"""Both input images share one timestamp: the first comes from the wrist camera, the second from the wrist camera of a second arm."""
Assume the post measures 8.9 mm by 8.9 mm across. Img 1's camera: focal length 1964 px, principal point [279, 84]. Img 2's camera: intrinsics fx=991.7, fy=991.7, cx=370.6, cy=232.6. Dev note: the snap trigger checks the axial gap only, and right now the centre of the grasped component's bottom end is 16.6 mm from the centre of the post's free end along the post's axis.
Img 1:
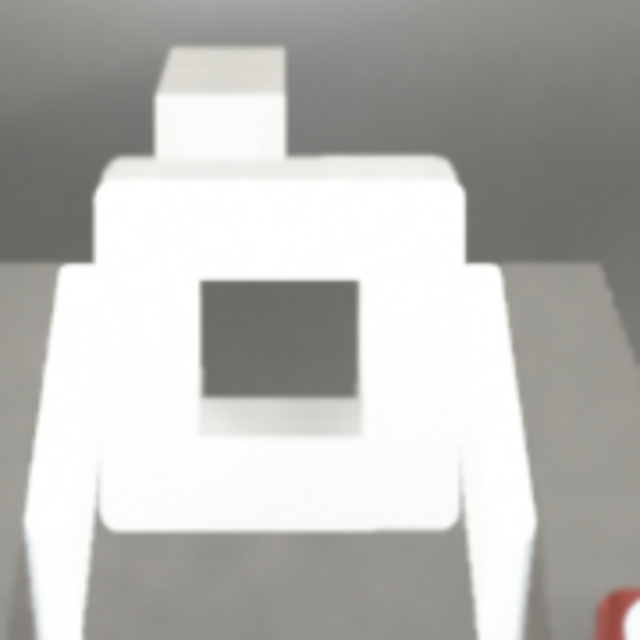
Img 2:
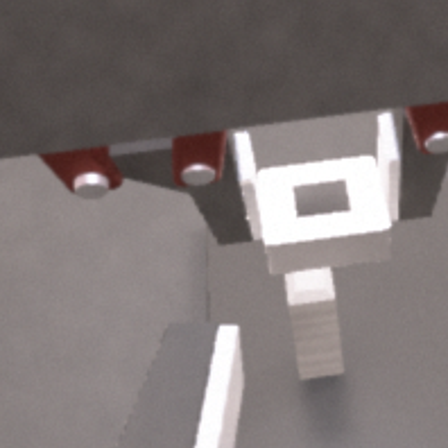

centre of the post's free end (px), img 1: [220, 163]
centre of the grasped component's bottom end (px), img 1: [279, 322]
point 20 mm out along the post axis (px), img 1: [210, 238]
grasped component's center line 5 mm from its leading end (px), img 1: [279, 348]
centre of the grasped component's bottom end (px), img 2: [325, 229]
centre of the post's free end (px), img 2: [308, 279]
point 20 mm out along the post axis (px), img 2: [297, 196]
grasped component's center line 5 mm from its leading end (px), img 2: [322, 207]
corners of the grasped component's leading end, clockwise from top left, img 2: [263, 201], [375, 187], [392, 260], [269, 276]
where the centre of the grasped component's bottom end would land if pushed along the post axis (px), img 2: [333, 298]
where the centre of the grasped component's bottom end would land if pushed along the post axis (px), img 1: [279, 250]
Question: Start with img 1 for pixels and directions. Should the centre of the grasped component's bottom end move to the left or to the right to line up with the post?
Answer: left
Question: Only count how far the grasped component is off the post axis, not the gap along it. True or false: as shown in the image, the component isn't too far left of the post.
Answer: True
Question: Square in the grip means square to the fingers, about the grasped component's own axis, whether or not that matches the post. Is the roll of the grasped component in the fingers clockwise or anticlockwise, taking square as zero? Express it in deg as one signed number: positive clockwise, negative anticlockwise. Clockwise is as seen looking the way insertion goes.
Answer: 0
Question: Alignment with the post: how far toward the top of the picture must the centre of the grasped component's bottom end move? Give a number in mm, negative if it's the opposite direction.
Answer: +6.1
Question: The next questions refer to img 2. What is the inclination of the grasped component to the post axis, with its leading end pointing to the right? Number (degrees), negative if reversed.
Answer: 0
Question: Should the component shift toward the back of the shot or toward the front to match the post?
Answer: Toward the back
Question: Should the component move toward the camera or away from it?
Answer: away
